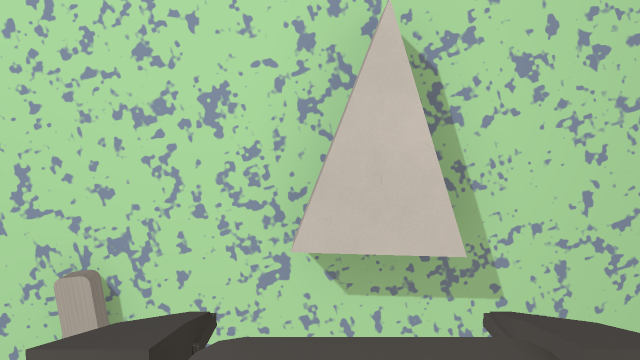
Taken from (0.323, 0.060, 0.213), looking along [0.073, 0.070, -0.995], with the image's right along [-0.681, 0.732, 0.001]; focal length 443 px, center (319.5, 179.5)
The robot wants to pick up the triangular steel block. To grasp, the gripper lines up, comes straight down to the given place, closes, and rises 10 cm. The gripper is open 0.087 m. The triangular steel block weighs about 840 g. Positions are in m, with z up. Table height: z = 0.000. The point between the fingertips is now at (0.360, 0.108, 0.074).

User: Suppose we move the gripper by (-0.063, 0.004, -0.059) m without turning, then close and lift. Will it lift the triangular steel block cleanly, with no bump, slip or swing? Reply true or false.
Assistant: false

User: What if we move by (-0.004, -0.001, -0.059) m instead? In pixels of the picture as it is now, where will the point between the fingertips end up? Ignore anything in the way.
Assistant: (345, 259)

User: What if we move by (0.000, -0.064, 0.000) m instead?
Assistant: (202, 186)

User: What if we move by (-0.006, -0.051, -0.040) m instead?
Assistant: (261, 186)
